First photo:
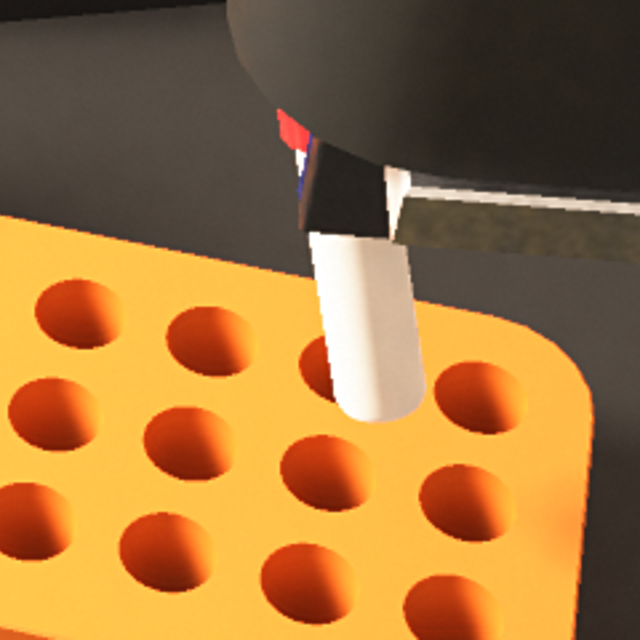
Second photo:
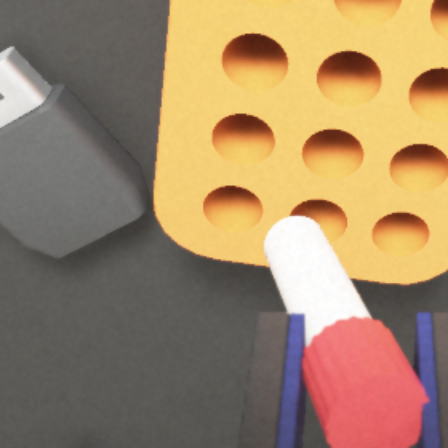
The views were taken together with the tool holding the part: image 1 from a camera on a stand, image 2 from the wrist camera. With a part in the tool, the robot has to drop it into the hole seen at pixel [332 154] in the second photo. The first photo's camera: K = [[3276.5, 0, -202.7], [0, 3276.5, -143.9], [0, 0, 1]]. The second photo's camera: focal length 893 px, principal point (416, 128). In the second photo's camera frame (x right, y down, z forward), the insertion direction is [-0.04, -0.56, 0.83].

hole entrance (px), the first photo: (328, 473)
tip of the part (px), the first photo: (382, 399)
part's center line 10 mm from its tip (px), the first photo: (368, 312)
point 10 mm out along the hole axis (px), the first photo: (341, 410)
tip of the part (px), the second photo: (293, 241)
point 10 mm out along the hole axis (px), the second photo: (330, 192)
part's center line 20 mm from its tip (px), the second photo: (326, 310)
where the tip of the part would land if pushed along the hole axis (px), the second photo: (301, 167)
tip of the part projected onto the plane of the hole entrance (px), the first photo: (356, 514)
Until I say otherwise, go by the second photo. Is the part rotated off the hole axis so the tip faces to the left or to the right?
left
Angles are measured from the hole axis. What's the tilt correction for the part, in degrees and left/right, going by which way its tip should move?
15° right
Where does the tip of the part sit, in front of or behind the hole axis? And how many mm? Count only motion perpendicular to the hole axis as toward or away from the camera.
behind, 3.0 mm
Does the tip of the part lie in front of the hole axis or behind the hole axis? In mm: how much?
behind, 3.0 mm
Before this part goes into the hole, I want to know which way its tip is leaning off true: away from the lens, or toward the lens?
Away from the lens
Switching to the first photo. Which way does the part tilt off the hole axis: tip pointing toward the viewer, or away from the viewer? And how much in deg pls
toward, 13 deg
